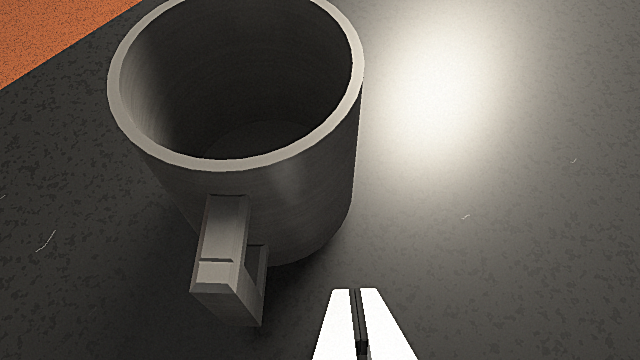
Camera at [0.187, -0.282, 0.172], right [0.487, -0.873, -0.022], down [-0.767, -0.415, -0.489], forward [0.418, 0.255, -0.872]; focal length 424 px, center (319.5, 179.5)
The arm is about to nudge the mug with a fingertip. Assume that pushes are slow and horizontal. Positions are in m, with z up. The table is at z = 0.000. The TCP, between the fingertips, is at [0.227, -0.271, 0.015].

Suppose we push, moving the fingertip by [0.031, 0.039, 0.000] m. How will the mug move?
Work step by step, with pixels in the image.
The push goes from [354, 294] to [305, 185].
In the image, it goes mostly up.
The center of mass is at [257, 159]. Projected to the push's height, it's at [263, 182].
The push's line passes right of the center of mass.
Pushing up, right of the center of mass, turns it counterclockwise.
Answer: It slides, and turns counterclockwise by about 15° (seen from above).

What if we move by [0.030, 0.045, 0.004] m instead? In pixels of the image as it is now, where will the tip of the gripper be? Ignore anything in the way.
[291, 177]

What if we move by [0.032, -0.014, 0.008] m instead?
[426, 231]

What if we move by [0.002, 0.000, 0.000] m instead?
[356, 291]
